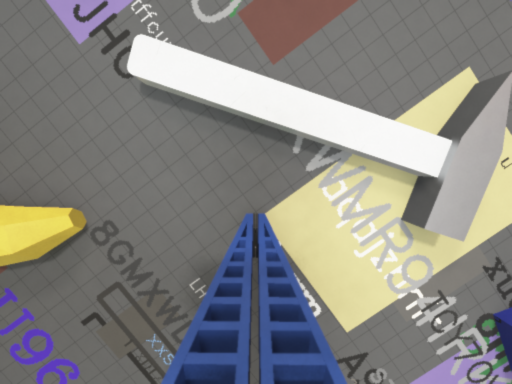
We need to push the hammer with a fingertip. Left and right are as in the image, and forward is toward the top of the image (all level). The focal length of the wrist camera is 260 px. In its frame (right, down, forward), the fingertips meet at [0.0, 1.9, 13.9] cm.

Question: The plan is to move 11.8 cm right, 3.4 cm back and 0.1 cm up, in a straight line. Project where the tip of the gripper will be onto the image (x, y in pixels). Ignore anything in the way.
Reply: [470, 288]

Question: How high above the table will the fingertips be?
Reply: 1.0 cm

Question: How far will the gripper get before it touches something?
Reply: All the way
